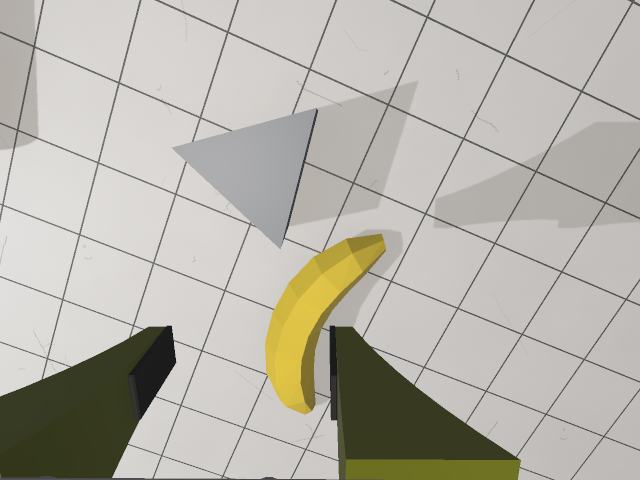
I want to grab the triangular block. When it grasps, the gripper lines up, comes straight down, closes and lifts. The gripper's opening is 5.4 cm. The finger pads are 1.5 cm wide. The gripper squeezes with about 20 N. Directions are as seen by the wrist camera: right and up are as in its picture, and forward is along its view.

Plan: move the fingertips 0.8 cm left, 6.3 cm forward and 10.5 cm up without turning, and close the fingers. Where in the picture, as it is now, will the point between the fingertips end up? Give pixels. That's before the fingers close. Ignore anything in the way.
(257, 104)

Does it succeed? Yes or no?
No
